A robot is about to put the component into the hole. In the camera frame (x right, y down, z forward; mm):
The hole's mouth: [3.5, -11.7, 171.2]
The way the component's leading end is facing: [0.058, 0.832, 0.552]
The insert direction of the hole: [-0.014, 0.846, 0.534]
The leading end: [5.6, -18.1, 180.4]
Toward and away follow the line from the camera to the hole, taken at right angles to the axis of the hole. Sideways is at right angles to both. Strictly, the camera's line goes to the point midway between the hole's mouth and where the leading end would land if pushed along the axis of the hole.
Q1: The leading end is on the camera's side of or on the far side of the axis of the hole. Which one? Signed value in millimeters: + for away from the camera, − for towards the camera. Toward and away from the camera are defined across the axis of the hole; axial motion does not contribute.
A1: 11.3

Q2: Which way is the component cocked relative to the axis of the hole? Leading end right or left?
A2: right

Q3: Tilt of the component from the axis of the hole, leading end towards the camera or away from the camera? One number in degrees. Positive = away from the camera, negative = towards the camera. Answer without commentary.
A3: 1

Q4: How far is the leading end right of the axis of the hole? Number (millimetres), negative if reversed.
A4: 1.7
